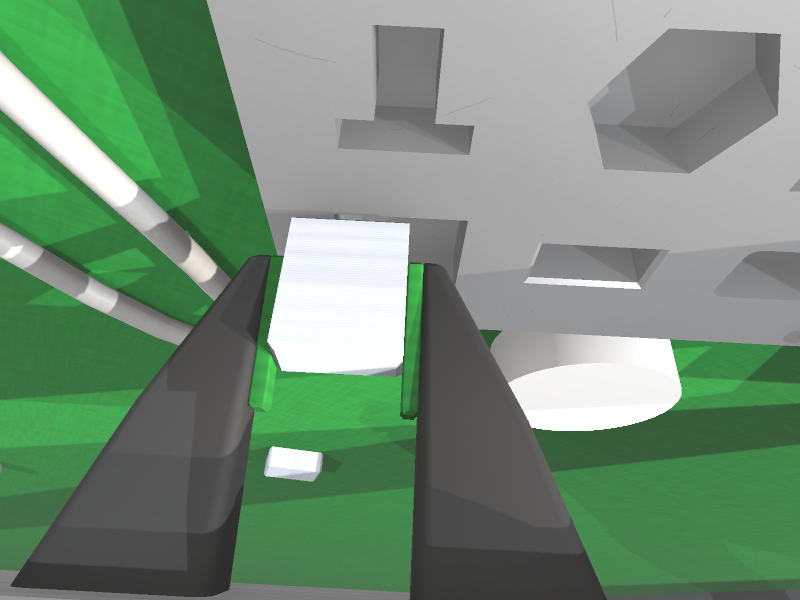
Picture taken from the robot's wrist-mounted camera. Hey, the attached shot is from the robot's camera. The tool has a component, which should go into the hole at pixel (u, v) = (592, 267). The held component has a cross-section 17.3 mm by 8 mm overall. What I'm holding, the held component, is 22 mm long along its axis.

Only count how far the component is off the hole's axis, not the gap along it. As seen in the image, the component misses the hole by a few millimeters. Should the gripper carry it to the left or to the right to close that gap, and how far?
To the right, 37.7 mm
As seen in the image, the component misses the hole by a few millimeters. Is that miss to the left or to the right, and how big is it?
To the left, 37.7 mm
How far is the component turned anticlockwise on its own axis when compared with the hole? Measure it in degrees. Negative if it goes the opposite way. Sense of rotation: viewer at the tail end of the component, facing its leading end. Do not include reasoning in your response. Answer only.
0
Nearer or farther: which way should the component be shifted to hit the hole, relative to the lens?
Farther
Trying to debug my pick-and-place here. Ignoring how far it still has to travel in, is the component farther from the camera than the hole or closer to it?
Closer
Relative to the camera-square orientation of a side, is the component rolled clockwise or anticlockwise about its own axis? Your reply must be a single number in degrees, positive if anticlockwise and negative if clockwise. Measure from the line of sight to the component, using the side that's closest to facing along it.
7
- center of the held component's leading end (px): [352, 233]
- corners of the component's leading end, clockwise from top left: [299, 217], [404, 222], [402, 248], [304, 243]
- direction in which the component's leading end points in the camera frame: [0.05, -0.85, 0.53]
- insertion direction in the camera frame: [0.05, -0.85, 0.53]
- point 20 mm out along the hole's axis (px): [611, 378]
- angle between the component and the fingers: 9°
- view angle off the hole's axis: 56°
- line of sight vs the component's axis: 52°
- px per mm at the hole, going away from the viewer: 3.6
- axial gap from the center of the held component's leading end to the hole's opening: 1.8 mm
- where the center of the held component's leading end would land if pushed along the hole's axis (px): [353, 224]
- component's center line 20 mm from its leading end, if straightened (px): [338, 350]
